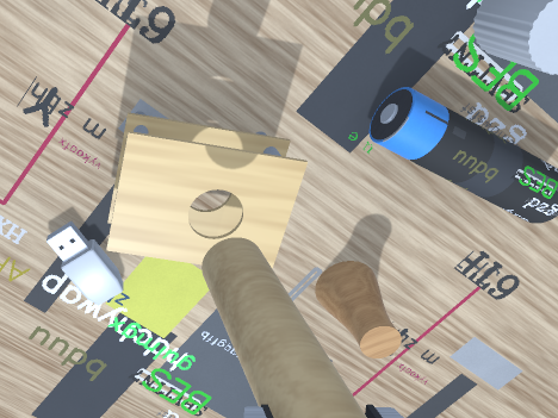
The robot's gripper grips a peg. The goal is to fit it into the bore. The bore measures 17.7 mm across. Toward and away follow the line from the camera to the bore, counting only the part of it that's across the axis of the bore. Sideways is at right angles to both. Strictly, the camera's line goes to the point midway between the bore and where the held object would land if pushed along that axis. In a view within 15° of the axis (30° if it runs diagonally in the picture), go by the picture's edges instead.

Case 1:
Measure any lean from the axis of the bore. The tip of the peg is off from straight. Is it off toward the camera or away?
toward
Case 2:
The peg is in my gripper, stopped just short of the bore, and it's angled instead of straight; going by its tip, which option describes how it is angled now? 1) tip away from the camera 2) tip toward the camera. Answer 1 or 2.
2
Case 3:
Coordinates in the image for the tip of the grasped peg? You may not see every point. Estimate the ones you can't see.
(232, 264)
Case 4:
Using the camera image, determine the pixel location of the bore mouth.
(215, 214)
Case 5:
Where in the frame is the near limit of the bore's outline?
(207, 191)
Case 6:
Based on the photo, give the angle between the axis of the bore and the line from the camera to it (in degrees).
28
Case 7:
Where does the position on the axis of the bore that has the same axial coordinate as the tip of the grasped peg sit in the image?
(232, 264)
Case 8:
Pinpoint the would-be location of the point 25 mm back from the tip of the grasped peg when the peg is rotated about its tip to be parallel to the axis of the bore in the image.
(250, 320)
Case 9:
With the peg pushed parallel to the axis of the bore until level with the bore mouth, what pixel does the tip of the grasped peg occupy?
(215, 214)
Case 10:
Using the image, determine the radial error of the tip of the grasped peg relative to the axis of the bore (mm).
0.0
